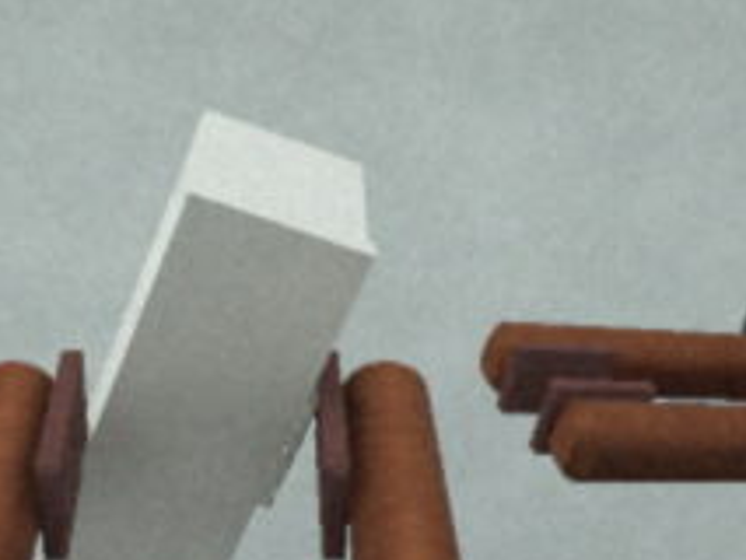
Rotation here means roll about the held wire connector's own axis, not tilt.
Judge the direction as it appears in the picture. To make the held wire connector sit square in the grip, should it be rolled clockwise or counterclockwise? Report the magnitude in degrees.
Counterclockwise, 20°
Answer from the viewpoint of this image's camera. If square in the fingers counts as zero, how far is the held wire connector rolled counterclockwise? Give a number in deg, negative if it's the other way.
-20
